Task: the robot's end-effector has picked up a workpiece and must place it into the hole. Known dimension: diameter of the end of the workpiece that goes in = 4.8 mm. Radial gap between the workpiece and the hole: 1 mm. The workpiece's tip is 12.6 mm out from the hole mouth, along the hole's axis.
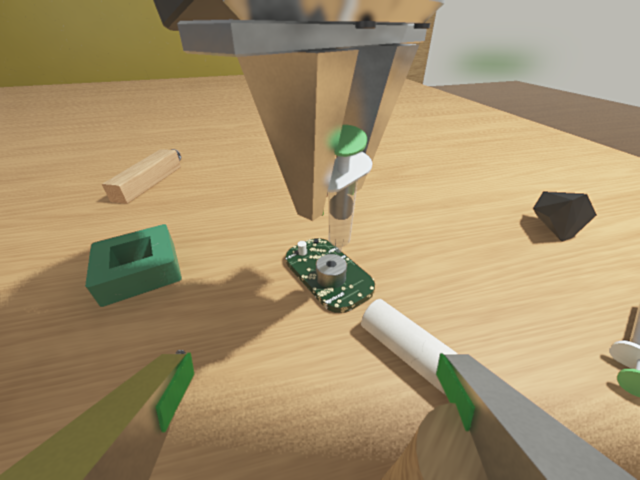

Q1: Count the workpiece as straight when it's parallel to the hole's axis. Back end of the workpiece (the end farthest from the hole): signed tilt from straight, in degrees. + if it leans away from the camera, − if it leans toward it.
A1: -22°
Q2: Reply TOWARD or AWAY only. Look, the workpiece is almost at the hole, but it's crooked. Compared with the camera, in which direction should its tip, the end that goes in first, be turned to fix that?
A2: TOWARD
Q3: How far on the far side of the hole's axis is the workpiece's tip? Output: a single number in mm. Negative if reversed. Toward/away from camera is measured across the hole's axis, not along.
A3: -1.3
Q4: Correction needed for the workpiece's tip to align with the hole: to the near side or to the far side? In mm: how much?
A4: far side, 1.3 mm
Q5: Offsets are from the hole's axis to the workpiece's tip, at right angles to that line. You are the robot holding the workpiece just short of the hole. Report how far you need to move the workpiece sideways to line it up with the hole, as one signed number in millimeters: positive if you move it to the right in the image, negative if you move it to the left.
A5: -4.1 mm
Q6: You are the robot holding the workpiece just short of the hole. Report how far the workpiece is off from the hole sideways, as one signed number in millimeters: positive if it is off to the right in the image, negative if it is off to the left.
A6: +4.1 mm
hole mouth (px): (331, 263)
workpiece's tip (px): (338, 249)
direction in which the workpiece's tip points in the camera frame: [0.04, 0.51, 0.86]
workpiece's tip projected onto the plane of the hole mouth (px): (337, 265)
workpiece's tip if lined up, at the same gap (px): (331, 248)
